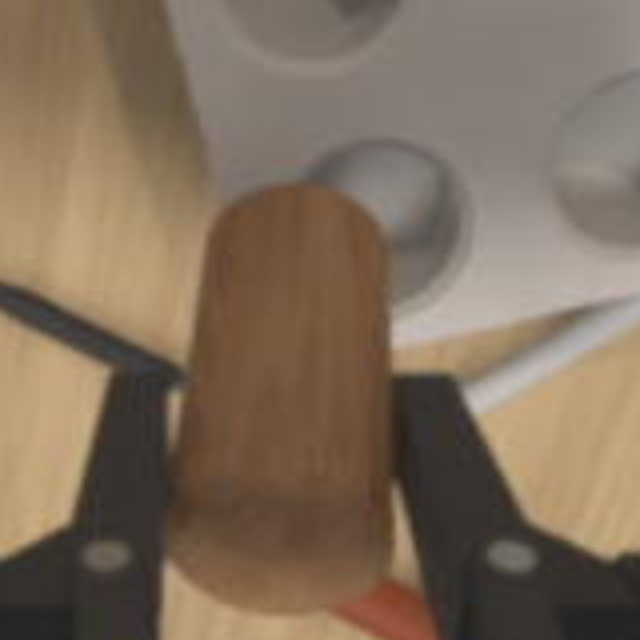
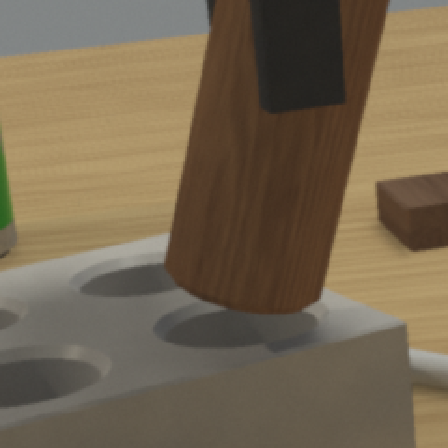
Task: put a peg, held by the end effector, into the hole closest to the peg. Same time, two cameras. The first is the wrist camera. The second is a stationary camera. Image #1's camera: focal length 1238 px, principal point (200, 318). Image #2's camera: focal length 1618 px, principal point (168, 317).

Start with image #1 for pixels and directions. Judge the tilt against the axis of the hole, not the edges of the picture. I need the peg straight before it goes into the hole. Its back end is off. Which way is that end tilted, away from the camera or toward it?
Away from the camera.

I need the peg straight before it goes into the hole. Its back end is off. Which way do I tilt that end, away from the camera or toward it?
Toward the camera.

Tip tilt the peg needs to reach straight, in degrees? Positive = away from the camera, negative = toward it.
+14°

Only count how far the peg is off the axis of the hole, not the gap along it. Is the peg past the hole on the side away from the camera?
No

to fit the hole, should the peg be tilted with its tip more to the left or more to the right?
left

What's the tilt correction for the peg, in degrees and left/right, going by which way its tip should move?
10° left

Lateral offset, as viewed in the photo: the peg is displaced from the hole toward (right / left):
Left

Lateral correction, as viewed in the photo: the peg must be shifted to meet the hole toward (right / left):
Right

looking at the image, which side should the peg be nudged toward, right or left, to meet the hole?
right
